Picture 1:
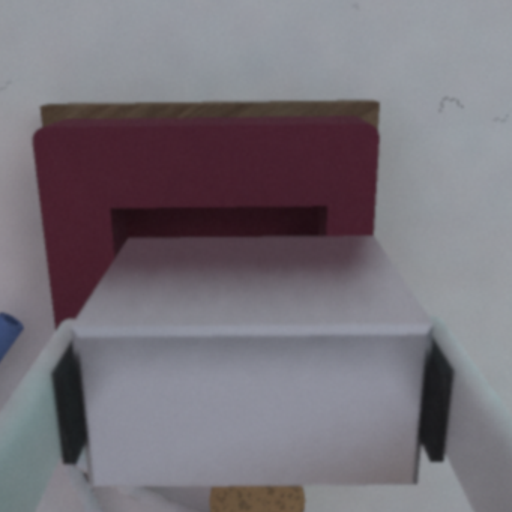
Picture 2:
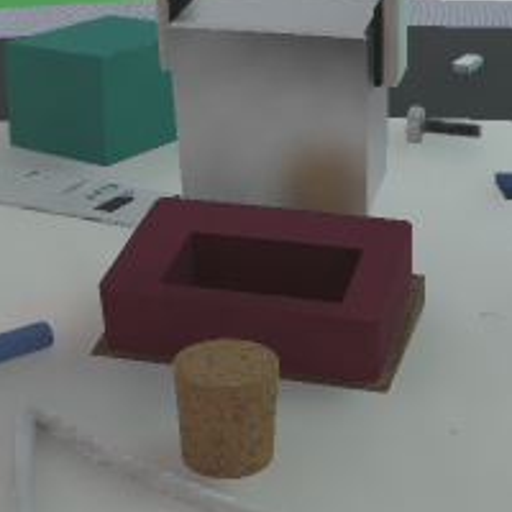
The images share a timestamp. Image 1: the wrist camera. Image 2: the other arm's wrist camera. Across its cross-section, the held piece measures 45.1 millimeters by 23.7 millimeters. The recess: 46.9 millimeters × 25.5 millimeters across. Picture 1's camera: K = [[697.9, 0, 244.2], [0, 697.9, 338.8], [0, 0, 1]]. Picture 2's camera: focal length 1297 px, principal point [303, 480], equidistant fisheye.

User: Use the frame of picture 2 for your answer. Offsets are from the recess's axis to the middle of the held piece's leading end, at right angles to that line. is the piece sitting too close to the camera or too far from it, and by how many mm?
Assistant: too close to the camera, 1.6 mm
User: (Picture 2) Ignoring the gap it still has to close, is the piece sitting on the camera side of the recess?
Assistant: Yes
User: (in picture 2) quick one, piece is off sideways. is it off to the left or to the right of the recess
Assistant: to the right
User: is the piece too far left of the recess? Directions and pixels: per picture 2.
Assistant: no
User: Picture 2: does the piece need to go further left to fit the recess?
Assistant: yes
